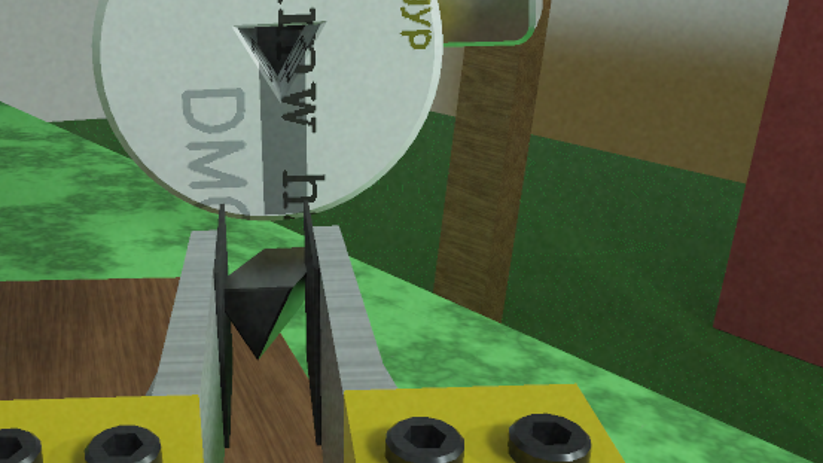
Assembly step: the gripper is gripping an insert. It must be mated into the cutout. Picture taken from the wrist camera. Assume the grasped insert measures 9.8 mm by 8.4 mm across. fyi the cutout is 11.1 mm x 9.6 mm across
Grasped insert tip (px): (299, 266)
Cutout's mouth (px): (279, 50)
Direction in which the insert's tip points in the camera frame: [0.26, -0.14, 0.96]
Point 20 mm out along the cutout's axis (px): (286, 88)
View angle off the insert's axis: 15°
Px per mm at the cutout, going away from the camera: 7.4
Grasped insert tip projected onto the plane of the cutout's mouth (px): (297, 254)

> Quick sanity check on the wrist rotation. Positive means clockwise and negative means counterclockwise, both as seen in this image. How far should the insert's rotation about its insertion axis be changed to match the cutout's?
5°

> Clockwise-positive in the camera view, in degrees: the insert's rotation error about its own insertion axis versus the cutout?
-5°

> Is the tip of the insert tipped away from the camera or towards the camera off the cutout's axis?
Away

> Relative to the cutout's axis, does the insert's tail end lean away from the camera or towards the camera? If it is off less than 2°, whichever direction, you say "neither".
Towards

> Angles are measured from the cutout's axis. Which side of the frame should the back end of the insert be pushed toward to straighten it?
Right

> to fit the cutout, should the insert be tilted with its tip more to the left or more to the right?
left

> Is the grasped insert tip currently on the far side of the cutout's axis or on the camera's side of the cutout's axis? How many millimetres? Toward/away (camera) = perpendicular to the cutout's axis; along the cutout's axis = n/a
Far side, 30 mm

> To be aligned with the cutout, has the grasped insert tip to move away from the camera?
No
